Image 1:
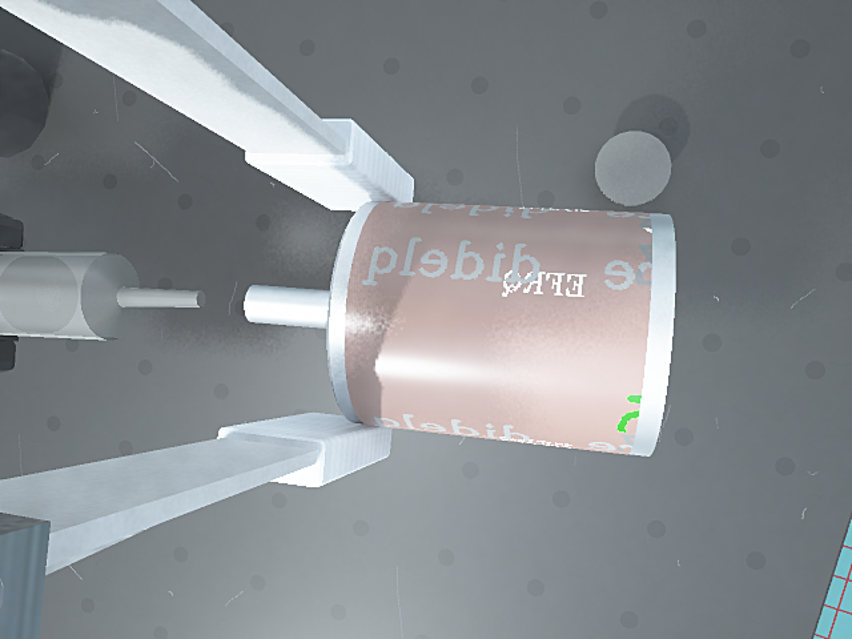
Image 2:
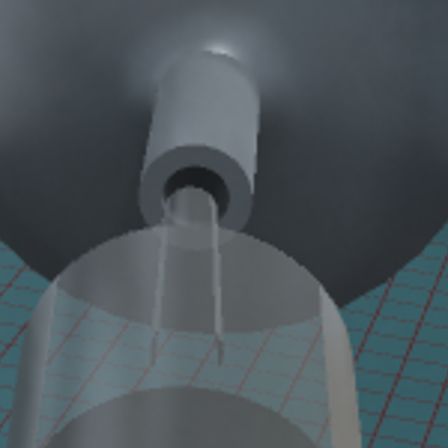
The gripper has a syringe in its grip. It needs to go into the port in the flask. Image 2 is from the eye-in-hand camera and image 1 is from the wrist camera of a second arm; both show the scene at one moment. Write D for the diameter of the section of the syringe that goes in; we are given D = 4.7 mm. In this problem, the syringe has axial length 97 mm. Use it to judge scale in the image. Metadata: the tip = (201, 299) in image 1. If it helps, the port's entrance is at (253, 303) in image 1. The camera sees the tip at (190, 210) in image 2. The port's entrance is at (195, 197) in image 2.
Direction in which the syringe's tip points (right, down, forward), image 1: [0.97, 0.04, -0.25]
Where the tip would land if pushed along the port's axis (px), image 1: (246, 302)

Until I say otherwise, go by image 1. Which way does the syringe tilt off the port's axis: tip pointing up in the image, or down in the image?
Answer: Up

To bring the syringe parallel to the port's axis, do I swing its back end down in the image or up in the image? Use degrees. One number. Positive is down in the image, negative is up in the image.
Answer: -2
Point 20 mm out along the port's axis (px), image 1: (175, 297)

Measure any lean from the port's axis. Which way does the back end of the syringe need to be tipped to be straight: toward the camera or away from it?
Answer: The back end needs to be tipped toward the camera.

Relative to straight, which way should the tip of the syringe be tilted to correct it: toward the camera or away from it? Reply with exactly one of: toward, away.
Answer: away
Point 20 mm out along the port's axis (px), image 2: (180, 308)
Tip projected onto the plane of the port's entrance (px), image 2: (198, 153)

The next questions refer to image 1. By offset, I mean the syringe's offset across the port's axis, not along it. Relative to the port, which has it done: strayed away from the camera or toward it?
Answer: toward

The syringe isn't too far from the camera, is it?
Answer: No, it isn't.
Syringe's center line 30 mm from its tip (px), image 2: (184, 425)

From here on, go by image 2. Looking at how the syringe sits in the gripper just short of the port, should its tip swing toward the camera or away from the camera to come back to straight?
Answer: Its tip should swing 3° away from the camera.

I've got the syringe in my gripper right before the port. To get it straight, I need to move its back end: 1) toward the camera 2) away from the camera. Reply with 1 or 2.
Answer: 1

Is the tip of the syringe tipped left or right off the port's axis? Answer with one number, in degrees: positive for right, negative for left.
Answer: -3

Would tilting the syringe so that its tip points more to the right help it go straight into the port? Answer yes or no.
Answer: yes
